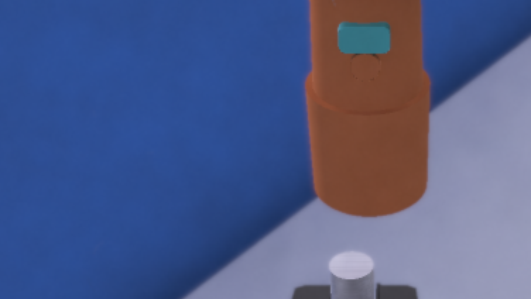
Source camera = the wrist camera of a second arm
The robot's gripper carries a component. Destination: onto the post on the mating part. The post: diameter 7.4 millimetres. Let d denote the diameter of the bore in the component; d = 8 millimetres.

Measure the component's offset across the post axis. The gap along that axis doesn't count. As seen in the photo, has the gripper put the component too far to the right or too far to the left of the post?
It has put it too far to the right.
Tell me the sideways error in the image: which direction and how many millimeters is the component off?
Right, 3.6 mm
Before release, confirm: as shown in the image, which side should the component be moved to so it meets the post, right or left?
Left
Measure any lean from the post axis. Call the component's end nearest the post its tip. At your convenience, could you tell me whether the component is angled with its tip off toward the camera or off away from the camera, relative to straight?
Away
